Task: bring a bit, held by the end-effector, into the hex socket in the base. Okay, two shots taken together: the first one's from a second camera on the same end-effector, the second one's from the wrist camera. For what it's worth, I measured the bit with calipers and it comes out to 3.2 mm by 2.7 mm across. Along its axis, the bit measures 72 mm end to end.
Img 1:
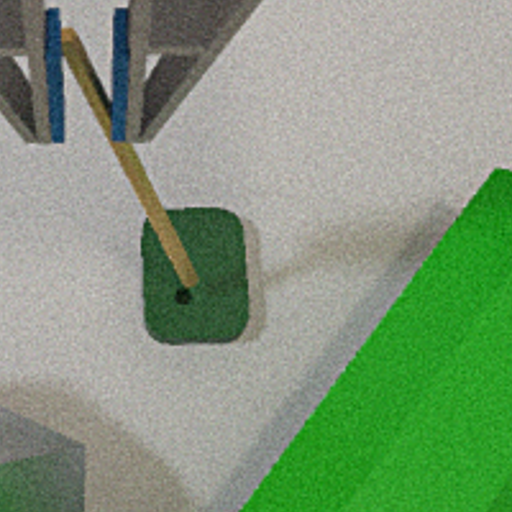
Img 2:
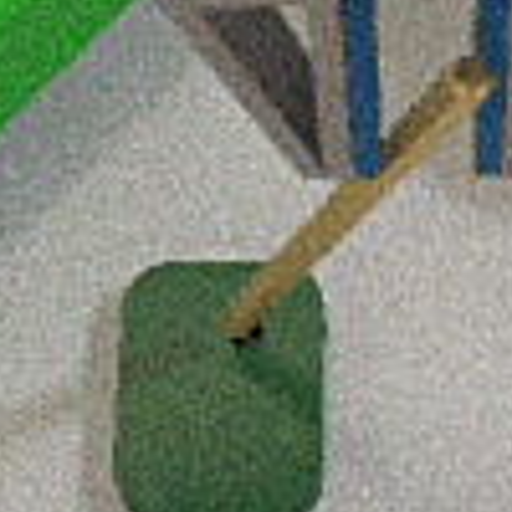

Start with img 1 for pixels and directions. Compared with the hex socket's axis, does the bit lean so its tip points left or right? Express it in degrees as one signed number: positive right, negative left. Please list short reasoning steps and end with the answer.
Tip at (190, 280)
50 mm back along its center line: (113, 129)
If it were straight, that would be at (217, 167)
The difference has a component of 112.0 px left
At about 7.19 px/mm, that's 112.0 / 7.19 = 15.6 mm
Its back end leans asin(15.6 / 50) = 18° that way, so its tip points right
So: 18

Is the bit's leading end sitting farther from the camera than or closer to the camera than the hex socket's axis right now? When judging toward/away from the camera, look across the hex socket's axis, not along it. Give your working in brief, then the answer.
Img 1: tip at (190, 280), hex socket at (183, 296)
Img 2: tip at (232, 323), hex socket at (247, 335)
Let g be the gap along the axis, d the offset away from img 1's camera, and s the offset to the right in img 1
s ≈ 0.5 mm
In img 1 it looks 3.0 mm out along the axis: 0.3 g + 0.95 d = 3.0
In img 2 it looks 1.3 mm out along the axis: 0.36 g - 0.82 d + 0.44 s = 1.3
Solving: g = 5.9 mm, d = 1.3 mm
So: Farther

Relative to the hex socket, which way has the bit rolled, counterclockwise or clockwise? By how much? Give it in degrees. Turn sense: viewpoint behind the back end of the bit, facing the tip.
Can't tell exactly from this view: somewhere between 18° clockwise and 17° counterclockwise. I'd look again from closer, or from another side.

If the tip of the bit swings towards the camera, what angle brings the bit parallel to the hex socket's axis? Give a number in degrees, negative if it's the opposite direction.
-4

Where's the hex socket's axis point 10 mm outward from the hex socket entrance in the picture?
(187, 279)

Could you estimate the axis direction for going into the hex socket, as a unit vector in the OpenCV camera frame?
[-0.01, 0.45, 0.89]

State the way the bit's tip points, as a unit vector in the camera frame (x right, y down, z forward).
[0.28, 0.55, 0.79]

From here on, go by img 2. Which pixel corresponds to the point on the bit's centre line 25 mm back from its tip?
(296, 258)

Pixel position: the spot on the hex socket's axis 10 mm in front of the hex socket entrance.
(239, 295)

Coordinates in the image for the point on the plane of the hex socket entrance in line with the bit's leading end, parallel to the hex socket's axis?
(237, 346)

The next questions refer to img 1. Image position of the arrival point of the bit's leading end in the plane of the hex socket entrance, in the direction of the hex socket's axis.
(187, 290)

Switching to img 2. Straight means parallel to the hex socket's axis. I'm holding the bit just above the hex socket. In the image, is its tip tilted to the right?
No

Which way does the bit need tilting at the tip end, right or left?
Right
